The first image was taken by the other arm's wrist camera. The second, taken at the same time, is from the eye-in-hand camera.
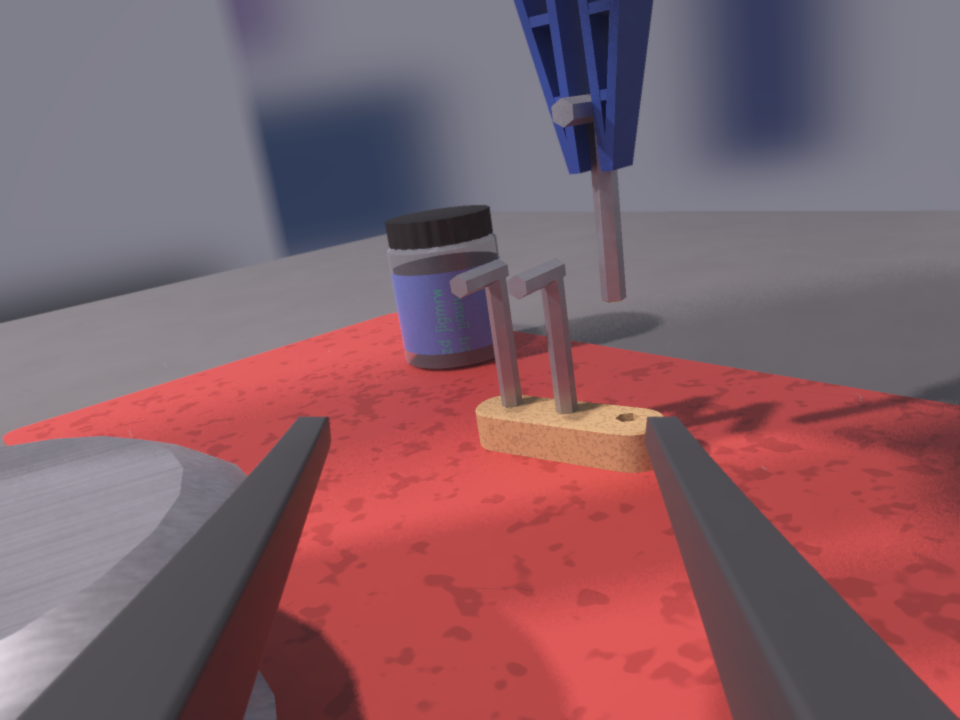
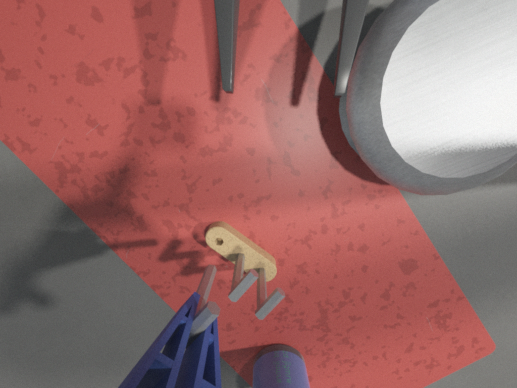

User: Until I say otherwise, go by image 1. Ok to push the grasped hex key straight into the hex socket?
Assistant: No. Move the grasped hex key 0.7 mm right and 0.7 mm towards the camera. Then slide it straight in.
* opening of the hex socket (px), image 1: (627, 417)
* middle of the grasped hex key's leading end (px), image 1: (614, 299)
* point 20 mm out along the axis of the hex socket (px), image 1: (621, 357)
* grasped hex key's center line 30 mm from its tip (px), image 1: (606, 200)
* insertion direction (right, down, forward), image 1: [0.14, 0.95, 0.29]
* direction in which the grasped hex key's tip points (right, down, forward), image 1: [0.12, 0.94, 0.31]
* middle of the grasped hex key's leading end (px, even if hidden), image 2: (211, 268)
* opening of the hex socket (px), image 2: (219, 241)
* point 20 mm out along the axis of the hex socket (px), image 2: (215, 253)
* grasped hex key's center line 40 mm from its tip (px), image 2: (196, 310)
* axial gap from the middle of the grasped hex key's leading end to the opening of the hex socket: 38.6 mm
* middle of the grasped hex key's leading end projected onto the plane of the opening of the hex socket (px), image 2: (219, 242)
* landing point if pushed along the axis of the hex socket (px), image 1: (625, 416)

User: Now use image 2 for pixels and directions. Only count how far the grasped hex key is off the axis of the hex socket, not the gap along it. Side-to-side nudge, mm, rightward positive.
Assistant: -0.8 mm

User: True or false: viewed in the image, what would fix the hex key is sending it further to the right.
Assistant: False
